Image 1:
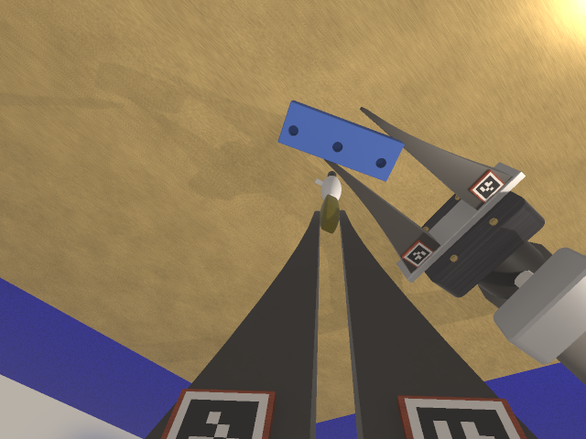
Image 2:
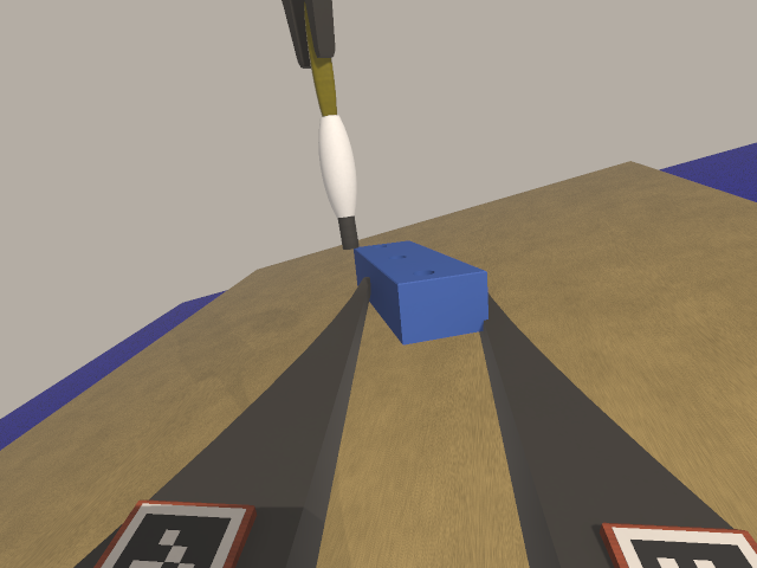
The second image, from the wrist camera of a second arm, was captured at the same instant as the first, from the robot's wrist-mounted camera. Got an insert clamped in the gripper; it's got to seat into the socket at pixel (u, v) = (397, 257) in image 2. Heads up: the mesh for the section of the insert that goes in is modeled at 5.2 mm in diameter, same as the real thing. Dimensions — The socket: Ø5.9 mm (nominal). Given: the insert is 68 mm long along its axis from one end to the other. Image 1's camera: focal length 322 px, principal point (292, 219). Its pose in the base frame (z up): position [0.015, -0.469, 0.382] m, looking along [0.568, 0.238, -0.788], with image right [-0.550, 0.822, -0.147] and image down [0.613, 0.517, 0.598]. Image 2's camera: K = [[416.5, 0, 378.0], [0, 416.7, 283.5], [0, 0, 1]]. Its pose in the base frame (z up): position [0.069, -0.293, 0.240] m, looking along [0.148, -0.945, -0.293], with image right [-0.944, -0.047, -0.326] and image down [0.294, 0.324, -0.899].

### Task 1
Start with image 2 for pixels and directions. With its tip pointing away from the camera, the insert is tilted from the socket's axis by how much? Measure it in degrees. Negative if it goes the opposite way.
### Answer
-1
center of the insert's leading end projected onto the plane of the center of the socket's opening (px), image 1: (331, 172)
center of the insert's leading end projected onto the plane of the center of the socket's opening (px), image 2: (352, 264)
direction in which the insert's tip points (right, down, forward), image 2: [0.15, 0.96, 0.22]
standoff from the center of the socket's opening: 5 mm
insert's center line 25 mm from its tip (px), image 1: (331, 189)
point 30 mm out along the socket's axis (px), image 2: (389, 162)
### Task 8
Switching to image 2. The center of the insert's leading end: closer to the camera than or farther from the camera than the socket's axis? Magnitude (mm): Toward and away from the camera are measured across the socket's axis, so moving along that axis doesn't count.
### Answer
5 mm closer
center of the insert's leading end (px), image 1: (332, 175)
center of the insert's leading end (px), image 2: (351, 248)
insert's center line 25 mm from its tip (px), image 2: (337, 166)
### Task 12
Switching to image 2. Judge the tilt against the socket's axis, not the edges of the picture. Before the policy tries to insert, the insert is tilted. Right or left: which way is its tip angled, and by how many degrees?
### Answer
Right, 3 degrees
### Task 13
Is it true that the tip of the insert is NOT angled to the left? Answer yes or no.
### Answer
yes
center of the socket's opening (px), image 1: (337, 147)
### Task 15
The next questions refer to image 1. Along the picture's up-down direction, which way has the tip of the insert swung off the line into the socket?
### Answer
Upward
